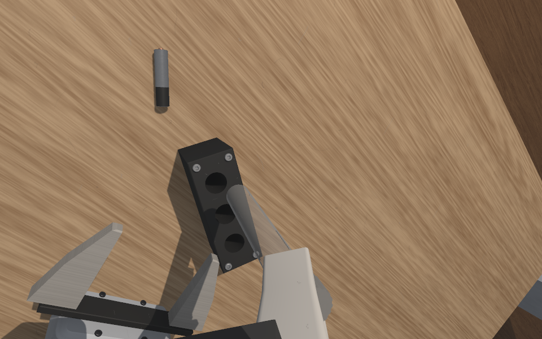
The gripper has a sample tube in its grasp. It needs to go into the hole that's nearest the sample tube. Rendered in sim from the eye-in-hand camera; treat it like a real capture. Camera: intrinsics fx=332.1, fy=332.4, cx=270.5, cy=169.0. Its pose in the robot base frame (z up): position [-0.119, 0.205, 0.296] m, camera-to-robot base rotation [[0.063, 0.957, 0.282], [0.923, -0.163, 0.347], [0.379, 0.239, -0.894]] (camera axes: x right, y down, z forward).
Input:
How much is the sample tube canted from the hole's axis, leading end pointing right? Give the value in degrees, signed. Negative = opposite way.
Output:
4

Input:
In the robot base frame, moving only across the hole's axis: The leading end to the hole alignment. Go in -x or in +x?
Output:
+x

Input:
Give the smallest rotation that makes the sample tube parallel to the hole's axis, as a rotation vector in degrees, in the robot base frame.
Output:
[-4, -3, 0]

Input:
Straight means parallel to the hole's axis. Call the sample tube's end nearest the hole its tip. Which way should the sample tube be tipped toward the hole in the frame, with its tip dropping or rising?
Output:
dropping

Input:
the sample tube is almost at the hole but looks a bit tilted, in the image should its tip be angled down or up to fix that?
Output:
its tip should be angled down.

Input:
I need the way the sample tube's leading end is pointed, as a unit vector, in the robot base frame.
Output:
[-0.05, 0.07, -1.00]

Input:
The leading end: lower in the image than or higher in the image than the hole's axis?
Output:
higher

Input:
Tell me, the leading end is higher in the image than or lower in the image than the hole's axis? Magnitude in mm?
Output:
higher, 3.6 mm

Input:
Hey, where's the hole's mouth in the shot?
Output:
[216, 183]

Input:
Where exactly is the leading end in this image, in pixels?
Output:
[237, 194]

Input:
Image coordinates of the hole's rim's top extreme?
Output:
[215, 172]

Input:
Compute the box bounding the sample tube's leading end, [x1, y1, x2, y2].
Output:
[227, 185, 247, 204]

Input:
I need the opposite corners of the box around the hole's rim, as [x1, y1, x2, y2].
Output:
[205, 172, 226, 193]

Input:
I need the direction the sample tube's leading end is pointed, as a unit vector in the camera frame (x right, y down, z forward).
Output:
[-0.32, -0.30, 0.90]

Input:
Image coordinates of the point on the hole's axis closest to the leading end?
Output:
[231, 200]

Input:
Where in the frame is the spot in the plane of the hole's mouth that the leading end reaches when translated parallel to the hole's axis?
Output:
[221, 178]
